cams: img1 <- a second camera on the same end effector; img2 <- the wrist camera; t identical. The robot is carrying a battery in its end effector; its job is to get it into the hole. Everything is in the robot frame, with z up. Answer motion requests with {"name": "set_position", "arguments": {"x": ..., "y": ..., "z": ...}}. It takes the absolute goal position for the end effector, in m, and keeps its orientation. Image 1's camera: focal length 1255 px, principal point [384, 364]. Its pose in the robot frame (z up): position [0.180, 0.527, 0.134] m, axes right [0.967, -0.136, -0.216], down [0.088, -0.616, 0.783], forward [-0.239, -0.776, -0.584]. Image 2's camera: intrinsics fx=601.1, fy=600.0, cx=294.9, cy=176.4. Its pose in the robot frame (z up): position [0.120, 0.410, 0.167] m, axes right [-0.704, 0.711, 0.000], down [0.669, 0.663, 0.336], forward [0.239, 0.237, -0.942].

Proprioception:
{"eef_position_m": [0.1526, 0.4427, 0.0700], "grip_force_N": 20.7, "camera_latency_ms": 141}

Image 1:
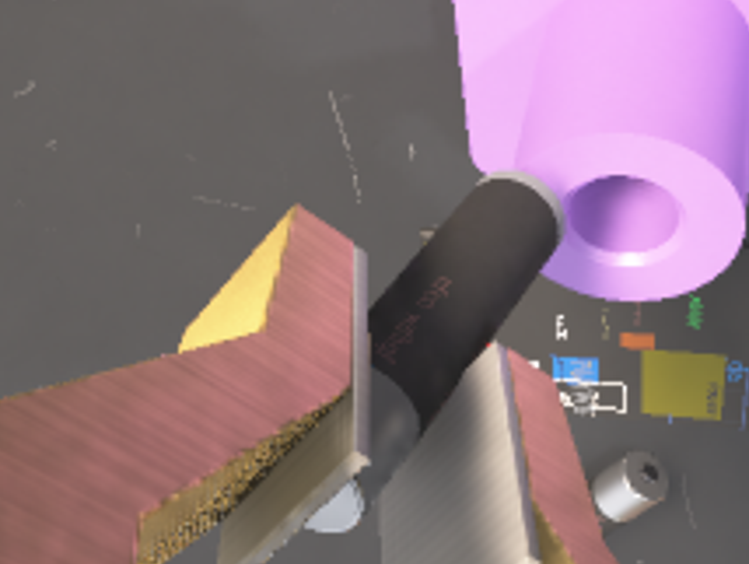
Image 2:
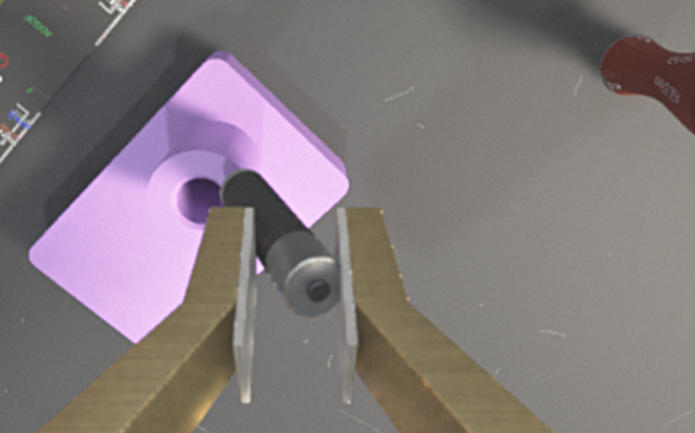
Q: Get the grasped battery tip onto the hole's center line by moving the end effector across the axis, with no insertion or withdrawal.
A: {"name": "set_position", "arguments": {"x": 0.1627, "y": 0.4387, "z": 0.0700}}
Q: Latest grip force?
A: 20.7 N
